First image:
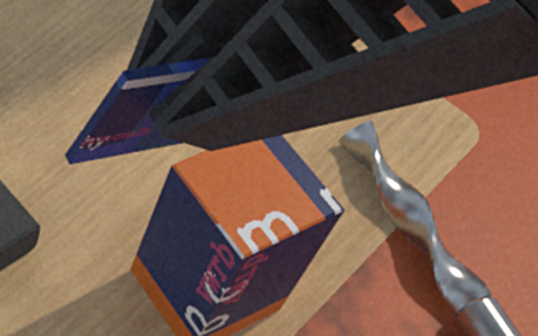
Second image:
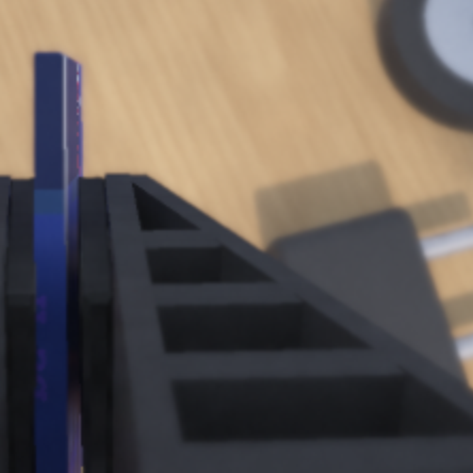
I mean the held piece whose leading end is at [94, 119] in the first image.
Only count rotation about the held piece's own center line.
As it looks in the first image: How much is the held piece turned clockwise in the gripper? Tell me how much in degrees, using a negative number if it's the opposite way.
4.2

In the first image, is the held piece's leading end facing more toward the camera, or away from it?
Toward
